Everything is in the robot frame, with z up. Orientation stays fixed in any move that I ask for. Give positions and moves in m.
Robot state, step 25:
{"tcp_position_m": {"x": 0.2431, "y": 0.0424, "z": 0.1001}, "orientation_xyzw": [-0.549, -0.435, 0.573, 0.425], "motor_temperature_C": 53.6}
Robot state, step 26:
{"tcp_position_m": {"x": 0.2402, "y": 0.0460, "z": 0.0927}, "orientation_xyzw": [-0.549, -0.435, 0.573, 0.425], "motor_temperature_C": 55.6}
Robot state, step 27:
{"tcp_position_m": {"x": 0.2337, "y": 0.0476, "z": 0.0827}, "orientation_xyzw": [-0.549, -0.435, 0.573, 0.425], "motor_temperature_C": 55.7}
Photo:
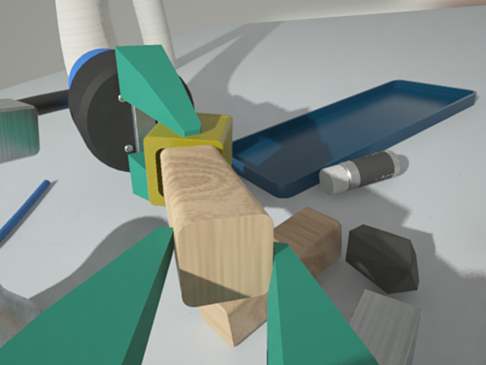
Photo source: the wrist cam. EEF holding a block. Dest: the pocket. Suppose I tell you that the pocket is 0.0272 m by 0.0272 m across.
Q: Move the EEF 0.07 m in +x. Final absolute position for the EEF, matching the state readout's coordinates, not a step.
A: {"x": 0.3037, "y": 0.0476, "z": 0.0827}
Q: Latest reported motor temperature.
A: 55.7 C
